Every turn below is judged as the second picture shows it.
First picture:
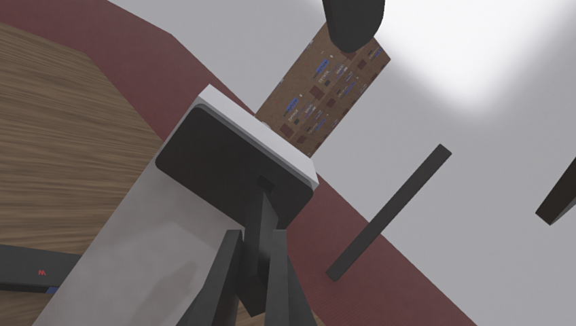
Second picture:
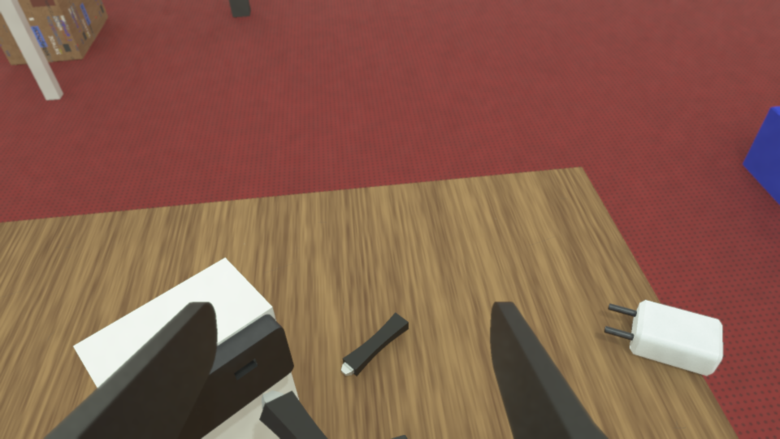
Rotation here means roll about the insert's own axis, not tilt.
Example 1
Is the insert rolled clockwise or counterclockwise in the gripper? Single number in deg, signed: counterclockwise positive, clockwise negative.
25
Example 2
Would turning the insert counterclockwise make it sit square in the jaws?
no
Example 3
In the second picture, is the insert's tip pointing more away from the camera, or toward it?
away
